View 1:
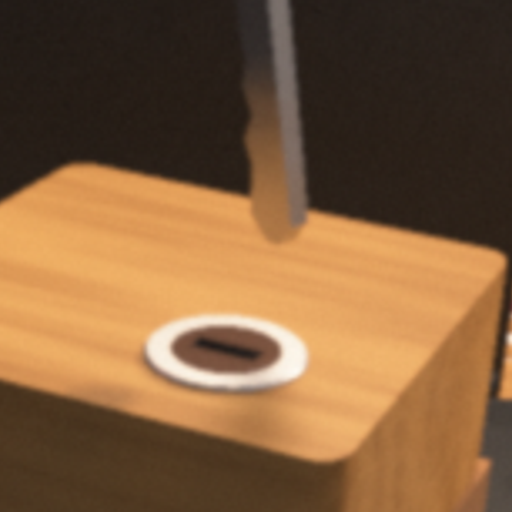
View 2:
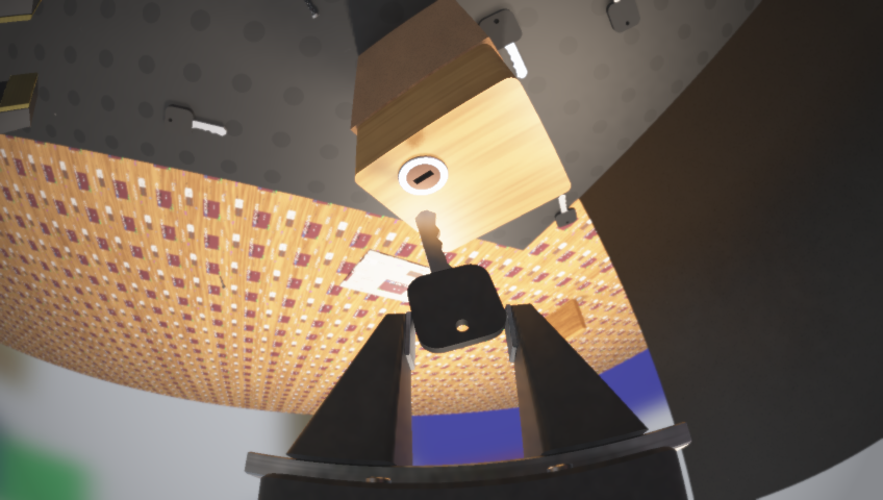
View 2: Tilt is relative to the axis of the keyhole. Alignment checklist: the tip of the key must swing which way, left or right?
right
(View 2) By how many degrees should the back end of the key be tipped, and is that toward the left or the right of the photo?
6°, toward the left.
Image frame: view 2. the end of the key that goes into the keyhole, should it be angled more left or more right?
right
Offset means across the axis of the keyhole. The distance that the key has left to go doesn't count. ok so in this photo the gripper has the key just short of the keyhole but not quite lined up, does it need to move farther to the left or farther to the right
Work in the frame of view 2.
farther to the right
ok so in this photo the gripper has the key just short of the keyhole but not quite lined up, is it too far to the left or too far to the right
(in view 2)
too far to the left
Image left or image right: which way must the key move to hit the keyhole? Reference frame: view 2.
Image right
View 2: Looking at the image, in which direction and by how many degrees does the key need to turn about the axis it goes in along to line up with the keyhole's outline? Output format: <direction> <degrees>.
counterclockwise 29
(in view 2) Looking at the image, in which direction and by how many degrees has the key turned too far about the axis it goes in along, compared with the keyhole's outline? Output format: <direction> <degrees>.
clockwise 29
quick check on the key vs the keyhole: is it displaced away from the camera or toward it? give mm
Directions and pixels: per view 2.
away from the camera, 6.1 mm
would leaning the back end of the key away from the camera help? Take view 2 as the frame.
yes
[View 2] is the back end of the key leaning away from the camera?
no
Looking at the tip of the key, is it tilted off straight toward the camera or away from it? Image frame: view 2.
Away
